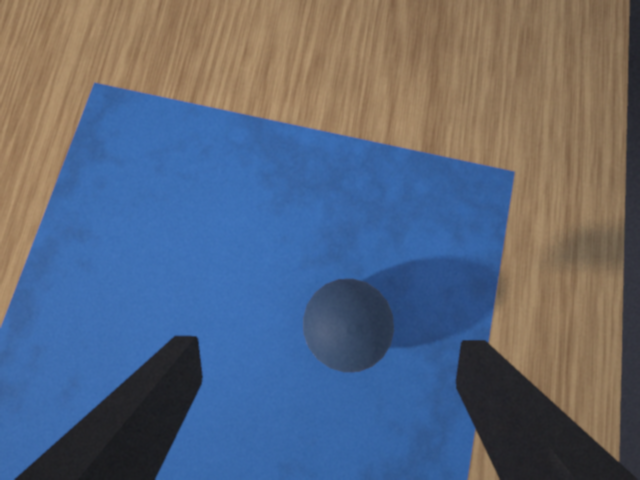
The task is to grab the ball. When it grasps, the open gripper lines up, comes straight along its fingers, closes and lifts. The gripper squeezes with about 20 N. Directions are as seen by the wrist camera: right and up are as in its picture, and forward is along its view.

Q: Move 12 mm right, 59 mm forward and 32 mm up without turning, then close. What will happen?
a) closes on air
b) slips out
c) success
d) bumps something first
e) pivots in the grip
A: a

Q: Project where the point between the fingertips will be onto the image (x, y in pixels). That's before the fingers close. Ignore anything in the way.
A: (348, 254)
